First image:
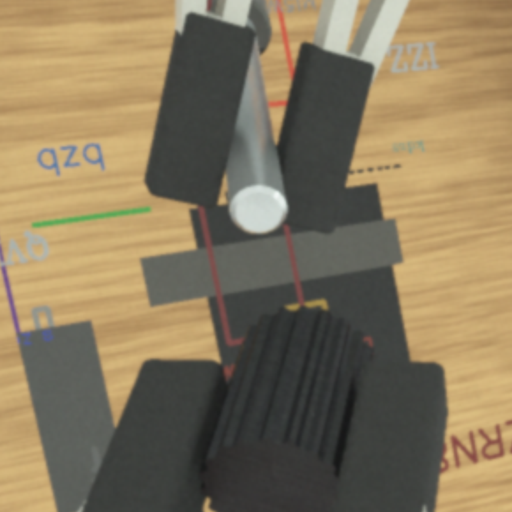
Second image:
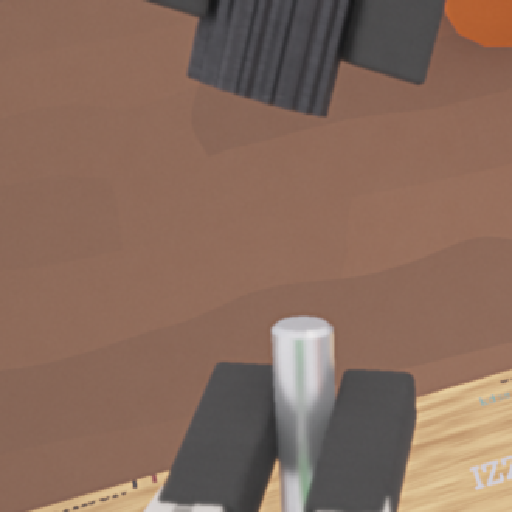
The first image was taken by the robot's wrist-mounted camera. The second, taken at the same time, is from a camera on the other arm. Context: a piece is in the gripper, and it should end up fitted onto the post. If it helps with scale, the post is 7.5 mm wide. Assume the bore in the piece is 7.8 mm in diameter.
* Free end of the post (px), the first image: (259, 212)
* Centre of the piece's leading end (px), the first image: (309, 358)
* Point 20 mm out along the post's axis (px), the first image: (271, 299)
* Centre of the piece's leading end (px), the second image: (258, 96)
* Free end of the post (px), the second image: (302, 324)
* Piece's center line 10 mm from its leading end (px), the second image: (277, 10)
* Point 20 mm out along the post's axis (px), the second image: (295, 161)
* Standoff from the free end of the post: 2.7 cm
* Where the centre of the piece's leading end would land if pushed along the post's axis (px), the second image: (269, 315)
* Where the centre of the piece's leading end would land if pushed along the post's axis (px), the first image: (288, 237)
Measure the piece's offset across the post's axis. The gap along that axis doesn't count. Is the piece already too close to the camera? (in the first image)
No
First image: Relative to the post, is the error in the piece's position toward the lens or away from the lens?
Away from the lens
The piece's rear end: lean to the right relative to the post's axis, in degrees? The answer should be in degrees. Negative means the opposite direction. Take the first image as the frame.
-16
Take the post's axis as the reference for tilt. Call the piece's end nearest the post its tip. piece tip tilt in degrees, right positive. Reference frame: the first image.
16
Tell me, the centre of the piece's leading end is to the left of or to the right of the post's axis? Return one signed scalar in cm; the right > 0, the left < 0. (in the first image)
0.3
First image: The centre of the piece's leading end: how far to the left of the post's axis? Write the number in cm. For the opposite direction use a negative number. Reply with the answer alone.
-0.3
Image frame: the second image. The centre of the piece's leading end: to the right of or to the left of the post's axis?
Left
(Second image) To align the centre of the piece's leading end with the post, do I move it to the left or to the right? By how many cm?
Right, 0.4 cm
